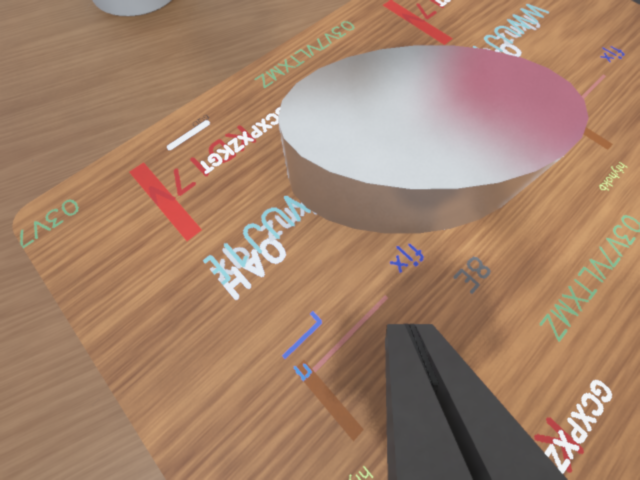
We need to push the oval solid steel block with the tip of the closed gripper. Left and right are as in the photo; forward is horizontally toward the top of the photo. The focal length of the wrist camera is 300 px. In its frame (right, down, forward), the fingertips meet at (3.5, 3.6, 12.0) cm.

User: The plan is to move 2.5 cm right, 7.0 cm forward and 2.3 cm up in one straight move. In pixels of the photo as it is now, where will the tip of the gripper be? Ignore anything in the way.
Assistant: (465, 148)

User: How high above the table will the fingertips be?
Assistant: 3.7 cm

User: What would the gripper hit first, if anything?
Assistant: The oval solid steel block
